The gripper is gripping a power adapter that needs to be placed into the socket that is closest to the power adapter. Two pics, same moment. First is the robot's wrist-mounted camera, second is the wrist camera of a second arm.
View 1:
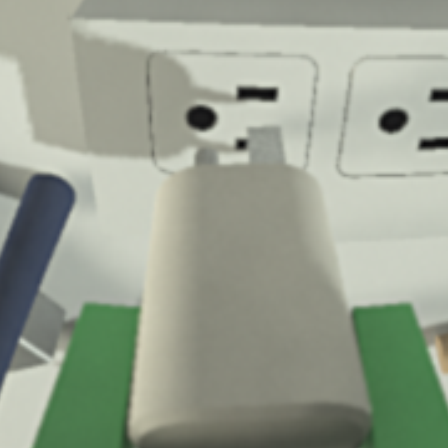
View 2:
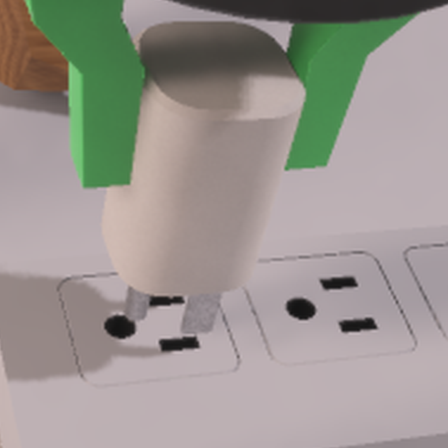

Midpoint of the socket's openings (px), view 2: (148, 323)
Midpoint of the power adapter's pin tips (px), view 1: (236, 154)
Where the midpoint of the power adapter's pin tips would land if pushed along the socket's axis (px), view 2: (158, 335)
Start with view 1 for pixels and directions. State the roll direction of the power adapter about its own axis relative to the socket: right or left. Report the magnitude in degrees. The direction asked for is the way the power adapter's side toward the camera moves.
Left, 2 deg
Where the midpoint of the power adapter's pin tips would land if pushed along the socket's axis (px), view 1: (237, 133)
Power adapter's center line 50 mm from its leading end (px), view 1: (248, 386)
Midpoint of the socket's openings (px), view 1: (230, 119)
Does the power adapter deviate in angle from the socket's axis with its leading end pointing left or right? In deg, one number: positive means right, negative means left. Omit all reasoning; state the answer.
-2
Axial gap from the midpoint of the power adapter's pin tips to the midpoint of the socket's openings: 7.2 mm
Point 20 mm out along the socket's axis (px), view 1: (227, 184)
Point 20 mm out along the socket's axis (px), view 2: (159, 254)
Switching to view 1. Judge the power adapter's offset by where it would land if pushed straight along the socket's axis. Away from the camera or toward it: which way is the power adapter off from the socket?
away
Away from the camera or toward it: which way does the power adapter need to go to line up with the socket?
toward
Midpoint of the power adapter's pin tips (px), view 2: (162, 311)
